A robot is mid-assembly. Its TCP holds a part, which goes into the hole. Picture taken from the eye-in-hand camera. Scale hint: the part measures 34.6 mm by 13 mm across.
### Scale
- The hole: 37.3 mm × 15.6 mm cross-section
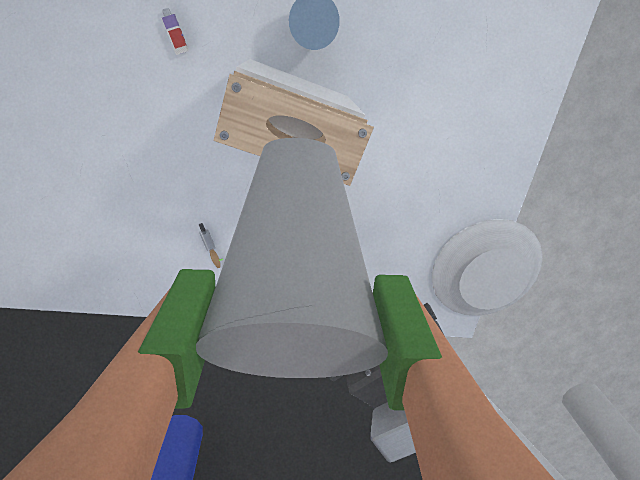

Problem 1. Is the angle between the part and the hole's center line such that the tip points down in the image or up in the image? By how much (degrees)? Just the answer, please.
1° up
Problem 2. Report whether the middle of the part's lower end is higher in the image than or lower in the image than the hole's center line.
Higher
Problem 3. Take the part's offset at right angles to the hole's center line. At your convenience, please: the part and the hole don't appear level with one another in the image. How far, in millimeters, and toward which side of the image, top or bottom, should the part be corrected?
Toward the bottom, 2.2 mm
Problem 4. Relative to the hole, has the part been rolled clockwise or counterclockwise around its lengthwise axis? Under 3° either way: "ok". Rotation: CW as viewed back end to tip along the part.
Counterclockwise
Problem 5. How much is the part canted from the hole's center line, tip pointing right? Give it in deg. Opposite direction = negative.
2
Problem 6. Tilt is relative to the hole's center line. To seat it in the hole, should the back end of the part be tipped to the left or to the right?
right
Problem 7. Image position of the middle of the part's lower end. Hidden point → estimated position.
[299, 151]
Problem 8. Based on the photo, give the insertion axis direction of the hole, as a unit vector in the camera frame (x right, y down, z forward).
[-0.06, -0.46, 0.88]
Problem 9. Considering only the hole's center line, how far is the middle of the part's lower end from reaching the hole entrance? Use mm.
Unclear when looking along the axis: probably 33 to 60 mm. A look from the side would settle it.
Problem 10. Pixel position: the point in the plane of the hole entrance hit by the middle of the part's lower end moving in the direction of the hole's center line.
[297, 128]
